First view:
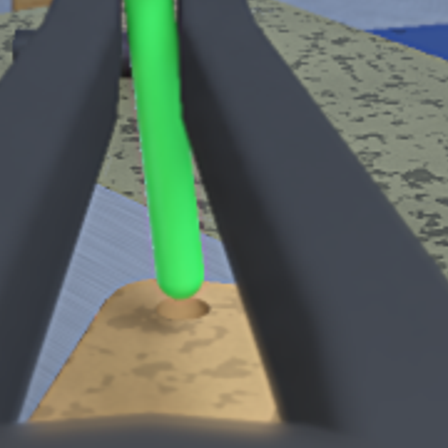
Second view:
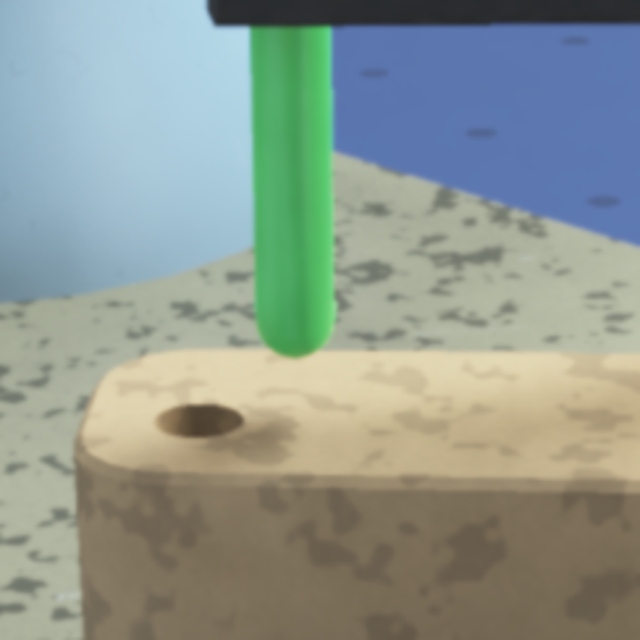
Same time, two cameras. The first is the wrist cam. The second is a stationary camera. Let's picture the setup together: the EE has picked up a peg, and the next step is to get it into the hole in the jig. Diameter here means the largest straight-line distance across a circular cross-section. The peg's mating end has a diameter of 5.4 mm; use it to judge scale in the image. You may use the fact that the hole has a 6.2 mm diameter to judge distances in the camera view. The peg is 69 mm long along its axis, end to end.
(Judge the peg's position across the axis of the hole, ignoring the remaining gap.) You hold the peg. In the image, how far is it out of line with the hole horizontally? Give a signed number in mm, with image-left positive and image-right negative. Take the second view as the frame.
-6.8 mm
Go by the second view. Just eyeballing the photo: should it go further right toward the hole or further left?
It should go further left.
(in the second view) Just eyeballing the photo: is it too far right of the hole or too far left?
It's too far right.
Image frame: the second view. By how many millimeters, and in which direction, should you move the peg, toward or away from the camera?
0.7 mm toward the camera
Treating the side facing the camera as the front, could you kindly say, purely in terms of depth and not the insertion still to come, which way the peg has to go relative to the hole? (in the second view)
Toward the front
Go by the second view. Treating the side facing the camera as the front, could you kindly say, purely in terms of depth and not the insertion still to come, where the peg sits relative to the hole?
Behind it
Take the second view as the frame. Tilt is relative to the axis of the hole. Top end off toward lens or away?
toward
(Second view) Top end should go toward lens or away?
away
